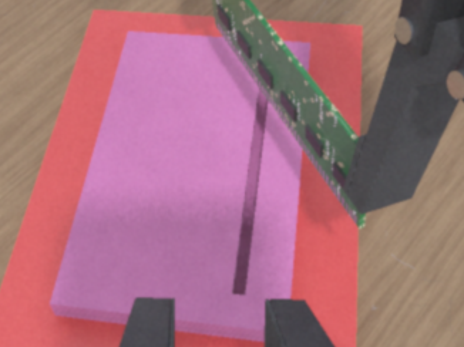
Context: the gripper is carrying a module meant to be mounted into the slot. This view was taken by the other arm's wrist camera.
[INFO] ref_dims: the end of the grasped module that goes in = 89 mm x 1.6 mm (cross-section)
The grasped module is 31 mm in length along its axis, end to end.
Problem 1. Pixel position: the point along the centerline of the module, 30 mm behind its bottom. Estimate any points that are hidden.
(275, 37)
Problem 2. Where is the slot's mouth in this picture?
(254, 167)
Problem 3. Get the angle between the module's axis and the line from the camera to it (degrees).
41°
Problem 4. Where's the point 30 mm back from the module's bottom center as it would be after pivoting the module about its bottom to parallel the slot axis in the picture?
(286, 38)
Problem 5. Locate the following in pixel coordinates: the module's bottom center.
(280, 114)
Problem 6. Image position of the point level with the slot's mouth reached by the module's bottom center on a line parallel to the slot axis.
(276, 169)
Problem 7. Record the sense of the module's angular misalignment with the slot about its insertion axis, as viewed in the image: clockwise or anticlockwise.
anticlockwise
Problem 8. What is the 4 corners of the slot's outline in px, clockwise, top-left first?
(261, 65), (272, 66), (245, 295), (231, 293)
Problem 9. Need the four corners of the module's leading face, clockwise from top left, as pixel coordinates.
(218, 31), (222, 29), (359, 220), (354, 223)
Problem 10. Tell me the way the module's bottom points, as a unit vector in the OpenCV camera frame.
[0.16, 0.60, 0.79]
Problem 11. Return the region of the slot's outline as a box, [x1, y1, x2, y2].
[231, 65, 272, 295]
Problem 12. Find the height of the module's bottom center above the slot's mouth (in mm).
27.7 mm
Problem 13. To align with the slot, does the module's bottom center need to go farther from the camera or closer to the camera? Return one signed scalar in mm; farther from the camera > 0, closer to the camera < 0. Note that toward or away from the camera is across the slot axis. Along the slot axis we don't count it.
0.5
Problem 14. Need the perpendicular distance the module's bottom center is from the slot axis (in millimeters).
7.1 mm
